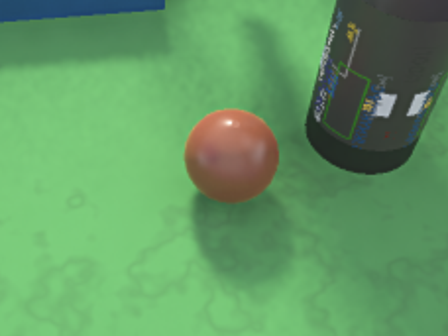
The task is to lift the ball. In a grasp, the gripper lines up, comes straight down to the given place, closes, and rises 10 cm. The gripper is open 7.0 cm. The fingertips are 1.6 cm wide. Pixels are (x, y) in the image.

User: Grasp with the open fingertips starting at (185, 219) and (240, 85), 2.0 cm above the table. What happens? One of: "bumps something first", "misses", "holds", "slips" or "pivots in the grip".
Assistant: holds
